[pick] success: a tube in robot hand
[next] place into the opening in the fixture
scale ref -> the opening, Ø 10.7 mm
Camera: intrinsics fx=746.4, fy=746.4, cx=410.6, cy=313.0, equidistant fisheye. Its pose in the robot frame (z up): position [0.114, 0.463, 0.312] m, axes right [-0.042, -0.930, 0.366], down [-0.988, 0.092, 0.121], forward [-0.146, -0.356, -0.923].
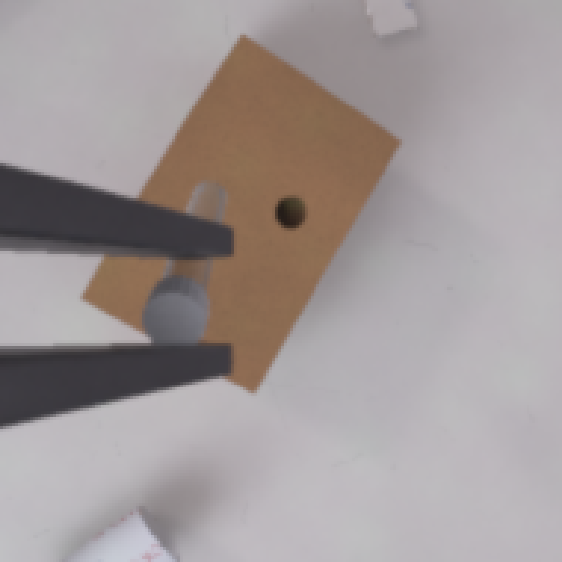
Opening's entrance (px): (290, 212)
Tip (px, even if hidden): (209, 197)
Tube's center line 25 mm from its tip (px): (200, 227)
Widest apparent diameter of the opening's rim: 33 px
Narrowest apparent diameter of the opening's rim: 32 px
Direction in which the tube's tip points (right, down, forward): [-0.16, -0.43, 0.89]
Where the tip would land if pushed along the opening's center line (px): (197, 200)
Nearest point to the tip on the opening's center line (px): (318, 211)
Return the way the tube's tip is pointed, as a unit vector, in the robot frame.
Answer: [0.30, -0.20, -0.93]
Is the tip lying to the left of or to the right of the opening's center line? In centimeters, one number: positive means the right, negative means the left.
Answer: -3.0
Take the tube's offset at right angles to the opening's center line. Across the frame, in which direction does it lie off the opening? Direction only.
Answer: left
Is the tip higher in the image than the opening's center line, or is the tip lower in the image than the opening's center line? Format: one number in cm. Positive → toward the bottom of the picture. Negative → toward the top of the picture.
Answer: -0.4
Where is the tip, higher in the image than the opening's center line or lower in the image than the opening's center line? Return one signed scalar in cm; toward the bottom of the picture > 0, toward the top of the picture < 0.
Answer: -0.4
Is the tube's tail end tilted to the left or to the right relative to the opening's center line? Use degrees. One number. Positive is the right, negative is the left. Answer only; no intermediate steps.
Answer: -11
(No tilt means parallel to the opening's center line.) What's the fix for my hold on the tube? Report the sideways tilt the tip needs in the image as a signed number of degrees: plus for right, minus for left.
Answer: -11°
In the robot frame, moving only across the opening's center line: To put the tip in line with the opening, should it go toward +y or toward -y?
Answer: -y
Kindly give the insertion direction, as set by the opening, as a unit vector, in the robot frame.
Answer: [0.00, 0.00, -1.00]
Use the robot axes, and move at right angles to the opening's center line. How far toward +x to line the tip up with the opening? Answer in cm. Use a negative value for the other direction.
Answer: -0.6
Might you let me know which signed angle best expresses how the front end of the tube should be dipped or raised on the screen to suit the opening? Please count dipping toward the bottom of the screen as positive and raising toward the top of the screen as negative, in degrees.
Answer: +18°
